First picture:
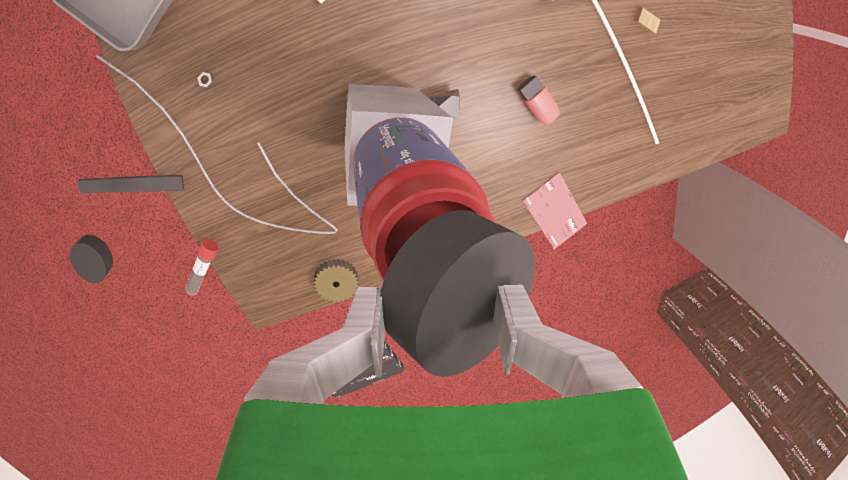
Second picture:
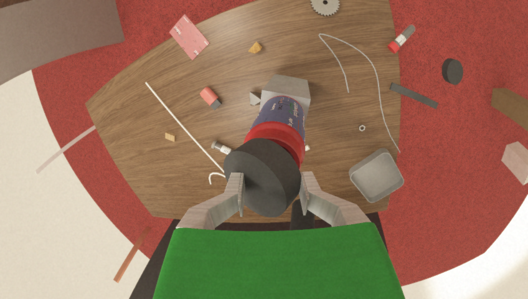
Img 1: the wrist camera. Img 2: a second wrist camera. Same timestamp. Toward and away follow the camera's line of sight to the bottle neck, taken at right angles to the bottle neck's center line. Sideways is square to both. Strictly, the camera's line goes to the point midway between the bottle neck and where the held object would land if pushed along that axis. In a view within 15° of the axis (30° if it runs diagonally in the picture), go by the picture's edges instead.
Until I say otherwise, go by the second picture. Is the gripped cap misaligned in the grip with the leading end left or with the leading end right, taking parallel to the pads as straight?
right

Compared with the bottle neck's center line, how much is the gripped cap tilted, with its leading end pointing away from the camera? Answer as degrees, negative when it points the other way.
-7

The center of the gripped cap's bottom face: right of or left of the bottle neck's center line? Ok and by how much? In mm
0.5 mm right

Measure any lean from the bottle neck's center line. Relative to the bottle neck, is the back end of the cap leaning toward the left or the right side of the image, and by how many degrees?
Toward the left side, 25 degrees

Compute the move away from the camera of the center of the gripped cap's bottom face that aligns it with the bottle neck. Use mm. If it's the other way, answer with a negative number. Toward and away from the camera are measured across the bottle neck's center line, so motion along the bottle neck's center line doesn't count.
4.8
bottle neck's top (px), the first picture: [437, 249]
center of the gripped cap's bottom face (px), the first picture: [443, 281]
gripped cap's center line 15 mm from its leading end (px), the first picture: [471, 301]
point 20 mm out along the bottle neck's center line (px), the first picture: [450, 279]
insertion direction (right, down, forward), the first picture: [-0.20, -0.50, 0.84]
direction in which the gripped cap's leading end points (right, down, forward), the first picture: [-0.61, -0.38, 0.69]
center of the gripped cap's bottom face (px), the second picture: [269, 171]
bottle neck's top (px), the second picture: [270, 164]
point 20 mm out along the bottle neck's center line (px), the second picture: [266, 180]
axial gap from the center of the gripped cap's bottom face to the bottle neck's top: 14.9 mm
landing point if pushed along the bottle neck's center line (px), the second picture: [272, 160]
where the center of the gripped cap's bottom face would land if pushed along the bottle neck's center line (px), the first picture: [434, 259]

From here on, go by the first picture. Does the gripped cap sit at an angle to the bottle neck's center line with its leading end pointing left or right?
left

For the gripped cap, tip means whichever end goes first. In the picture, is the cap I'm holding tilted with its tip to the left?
Yes
